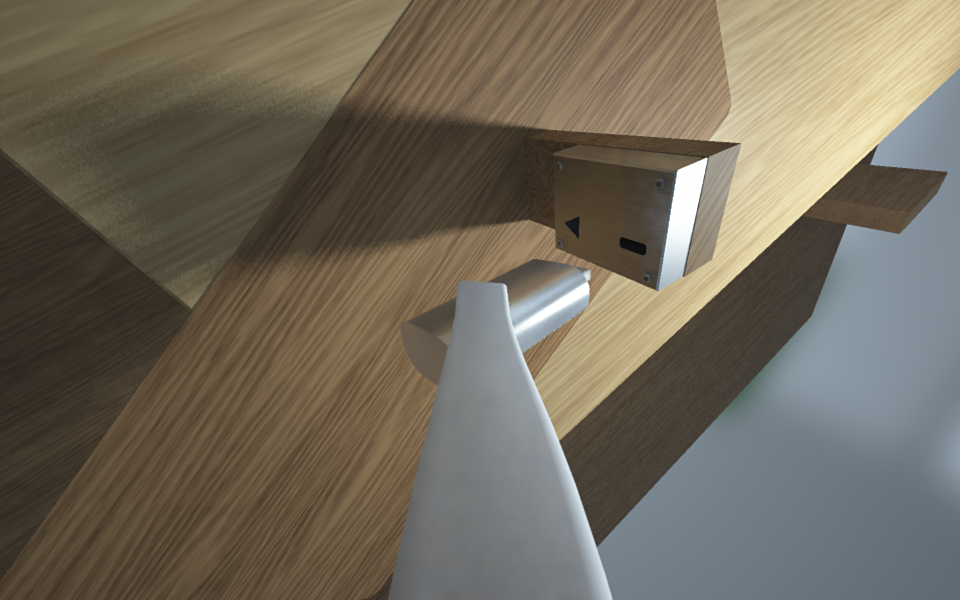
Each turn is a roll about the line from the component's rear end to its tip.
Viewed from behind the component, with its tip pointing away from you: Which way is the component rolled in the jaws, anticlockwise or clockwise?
anticlockwise
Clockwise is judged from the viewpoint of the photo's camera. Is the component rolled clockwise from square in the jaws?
no
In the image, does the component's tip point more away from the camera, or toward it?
away
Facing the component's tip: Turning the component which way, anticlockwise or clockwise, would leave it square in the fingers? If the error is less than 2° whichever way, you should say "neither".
anticlockwise
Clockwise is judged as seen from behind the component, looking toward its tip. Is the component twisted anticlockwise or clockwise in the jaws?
anticlockwise
